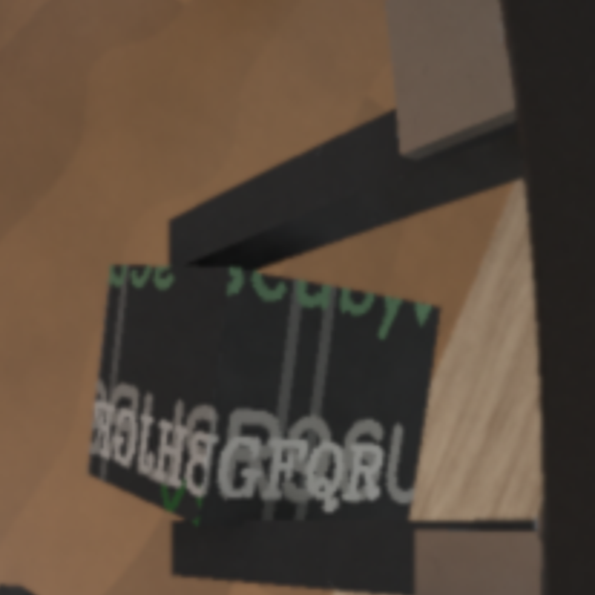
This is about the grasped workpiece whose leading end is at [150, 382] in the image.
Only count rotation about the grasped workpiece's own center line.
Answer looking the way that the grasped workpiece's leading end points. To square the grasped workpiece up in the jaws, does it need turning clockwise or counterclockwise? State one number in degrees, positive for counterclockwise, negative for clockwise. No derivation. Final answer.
-14
